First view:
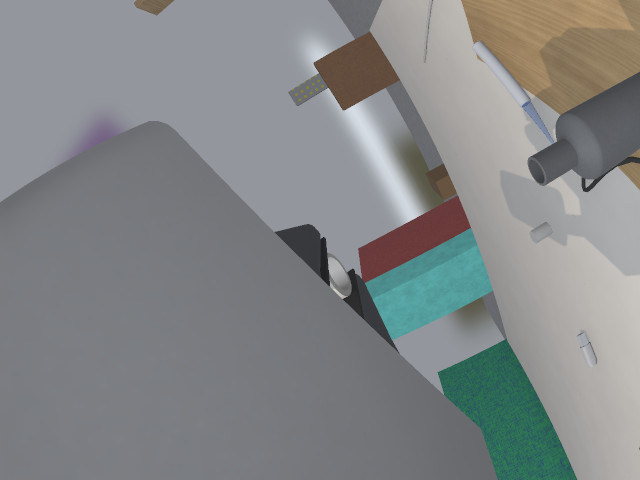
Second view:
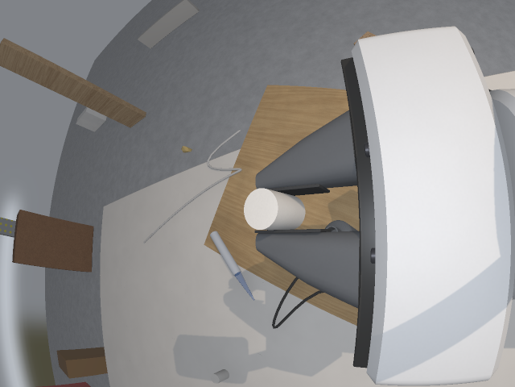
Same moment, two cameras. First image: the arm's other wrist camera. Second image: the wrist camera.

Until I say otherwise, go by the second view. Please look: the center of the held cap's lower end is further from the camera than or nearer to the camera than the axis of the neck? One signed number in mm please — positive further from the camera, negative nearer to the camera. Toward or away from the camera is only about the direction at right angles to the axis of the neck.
+0.7
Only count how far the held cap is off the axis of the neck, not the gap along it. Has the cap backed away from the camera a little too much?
Yes
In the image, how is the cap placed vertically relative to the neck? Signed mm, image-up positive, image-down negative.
+1.5 mm
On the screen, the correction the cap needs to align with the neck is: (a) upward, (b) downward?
(b) downward
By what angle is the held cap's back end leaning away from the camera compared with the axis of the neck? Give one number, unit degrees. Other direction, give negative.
+1.9
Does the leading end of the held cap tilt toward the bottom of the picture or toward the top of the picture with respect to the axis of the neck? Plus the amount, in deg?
up, 7.7°
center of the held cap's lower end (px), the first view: (338, 273)
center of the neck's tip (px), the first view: (536, 171)
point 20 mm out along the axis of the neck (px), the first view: (487, 199)
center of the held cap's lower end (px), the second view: (289, 212)
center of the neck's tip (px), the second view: (331, 232)
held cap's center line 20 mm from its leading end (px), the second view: (264, 209)
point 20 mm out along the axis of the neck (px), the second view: (323, 229)
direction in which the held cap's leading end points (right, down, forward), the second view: [0.59, 0.12, 0.80]
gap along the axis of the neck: 72.6 mm
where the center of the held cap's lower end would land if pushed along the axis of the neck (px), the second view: (331, 230)
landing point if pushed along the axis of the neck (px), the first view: (535, 167)
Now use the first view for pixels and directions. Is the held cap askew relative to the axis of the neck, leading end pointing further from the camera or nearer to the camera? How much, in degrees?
nearer, 7.5°
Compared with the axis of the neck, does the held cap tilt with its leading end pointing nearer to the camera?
yes
